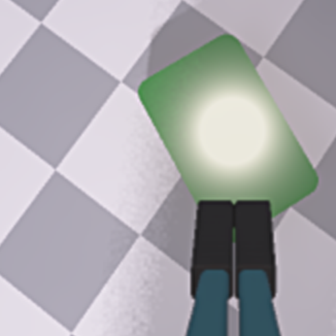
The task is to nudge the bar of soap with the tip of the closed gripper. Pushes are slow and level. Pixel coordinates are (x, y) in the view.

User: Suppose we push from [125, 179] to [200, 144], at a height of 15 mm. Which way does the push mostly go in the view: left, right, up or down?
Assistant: right

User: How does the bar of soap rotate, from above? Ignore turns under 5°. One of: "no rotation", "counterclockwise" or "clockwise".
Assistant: no rotation
